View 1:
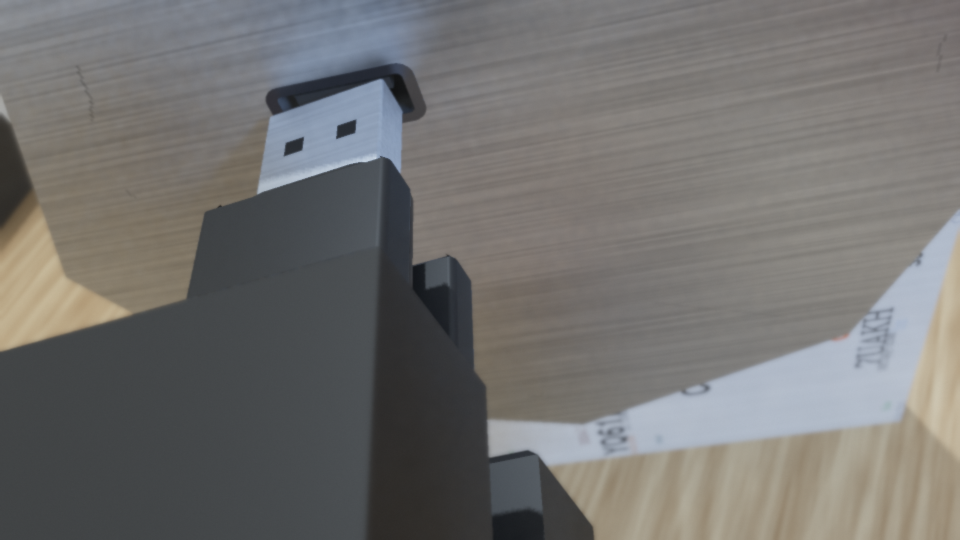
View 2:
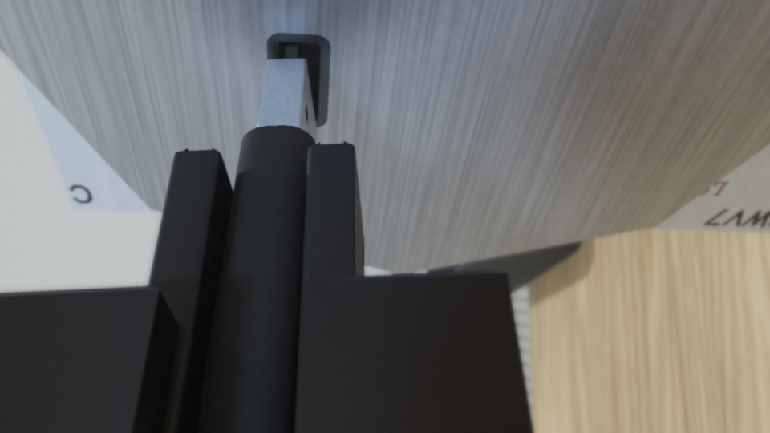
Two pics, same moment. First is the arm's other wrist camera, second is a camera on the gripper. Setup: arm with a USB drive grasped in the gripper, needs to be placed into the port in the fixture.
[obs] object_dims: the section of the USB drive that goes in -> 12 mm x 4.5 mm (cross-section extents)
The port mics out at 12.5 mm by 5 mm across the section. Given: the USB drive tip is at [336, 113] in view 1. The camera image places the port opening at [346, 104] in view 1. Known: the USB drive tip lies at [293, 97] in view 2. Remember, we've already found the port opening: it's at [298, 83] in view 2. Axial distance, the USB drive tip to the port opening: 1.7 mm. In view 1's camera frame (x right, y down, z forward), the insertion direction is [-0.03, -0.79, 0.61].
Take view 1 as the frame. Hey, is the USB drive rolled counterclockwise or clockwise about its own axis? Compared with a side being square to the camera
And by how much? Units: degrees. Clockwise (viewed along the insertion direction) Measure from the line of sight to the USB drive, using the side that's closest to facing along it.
Counterclockwise, 33°
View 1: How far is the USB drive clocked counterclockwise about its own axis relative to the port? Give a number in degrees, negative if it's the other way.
8
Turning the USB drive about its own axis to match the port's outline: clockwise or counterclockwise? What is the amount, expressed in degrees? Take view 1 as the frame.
Clockwise, 8°
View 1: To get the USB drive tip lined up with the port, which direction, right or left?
Right
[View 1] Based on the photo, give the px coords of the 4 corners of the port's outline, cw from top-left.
[275, 98], [400, 71], [416, 111], [296, 135]
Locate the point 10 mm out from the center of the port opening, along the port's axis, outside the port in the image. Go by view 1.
[339, 179]
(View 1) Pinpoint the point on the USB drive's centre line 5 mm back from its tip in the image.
[332, 149]
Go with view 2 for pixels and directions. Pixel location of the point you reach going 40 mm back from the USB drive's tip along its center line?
[261, 417]
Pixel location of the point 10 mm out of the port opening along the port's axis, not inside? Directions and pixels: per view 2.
[295, 144]
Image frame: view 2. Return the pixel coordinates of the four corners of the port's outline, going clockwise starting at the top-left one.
[276, 40], [320, 43], [318, 121], [278, 119]
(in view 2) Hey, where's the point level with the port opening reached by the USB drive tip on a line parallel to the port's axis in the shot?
[293, 87]
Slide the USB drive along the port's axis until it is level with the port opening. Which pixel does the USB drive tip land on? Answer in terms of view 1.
[337, 101]
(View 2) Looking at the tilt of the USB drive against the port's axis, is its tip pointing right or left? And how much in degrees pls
Right, 1°
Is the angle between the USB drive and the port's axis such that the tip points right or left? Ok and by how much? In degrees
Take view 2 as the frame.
Right, 1°
